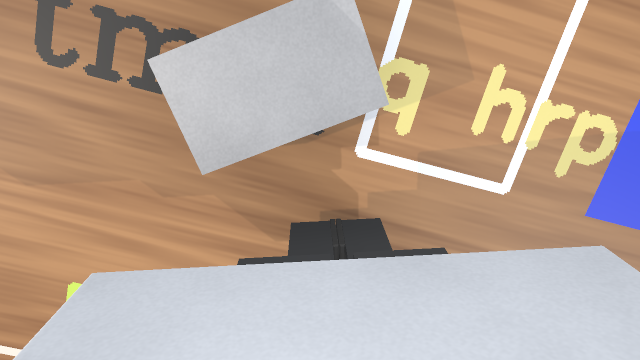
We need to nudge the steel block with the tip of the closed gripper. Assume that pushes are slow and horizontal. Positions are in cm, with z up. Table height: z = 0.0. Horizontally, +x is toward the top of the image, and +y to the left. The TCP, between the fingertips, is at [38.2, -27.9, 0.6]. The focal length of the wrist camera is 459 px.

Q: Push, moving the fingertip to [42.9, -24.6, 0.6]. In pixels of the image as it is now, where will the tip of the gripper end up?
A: [220, 88]

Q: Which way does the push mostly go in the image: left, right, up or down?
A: up

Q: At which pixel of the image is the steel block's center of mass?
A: [274, 78]

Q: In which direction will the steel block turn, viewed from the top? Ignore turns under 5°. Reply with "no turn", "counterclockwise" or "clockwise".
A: clockwise
